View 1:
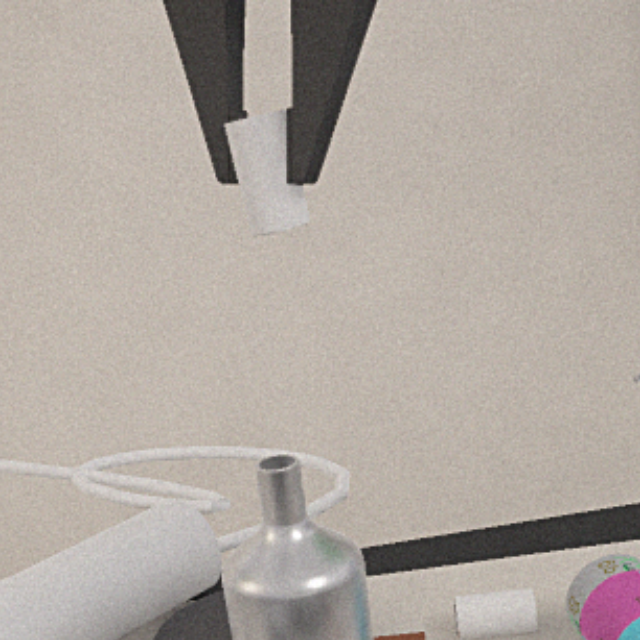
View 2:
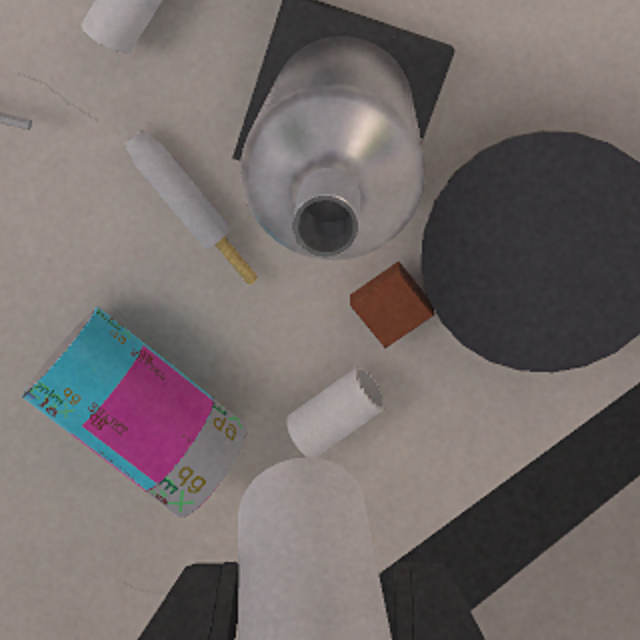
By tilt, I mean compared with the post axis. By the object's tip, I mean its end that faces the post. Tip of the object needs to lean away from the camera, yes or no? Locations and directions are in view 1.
Yes
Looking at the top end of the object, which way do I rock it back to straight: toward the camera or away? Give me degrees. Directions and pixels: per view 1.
Toward the camera, 6°
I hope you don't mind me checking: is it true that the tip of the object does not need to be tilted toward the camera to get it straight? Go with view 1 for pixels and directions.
Yes
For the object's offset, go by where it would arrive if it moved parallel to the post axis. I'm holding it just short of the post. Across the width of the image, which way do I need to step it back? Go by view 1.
To the left.
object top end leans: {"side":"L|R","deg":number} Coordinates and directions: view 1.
{"side":"L","deg":5}
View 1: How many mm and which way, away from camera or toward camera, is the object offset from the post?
11 mm away from the camera.
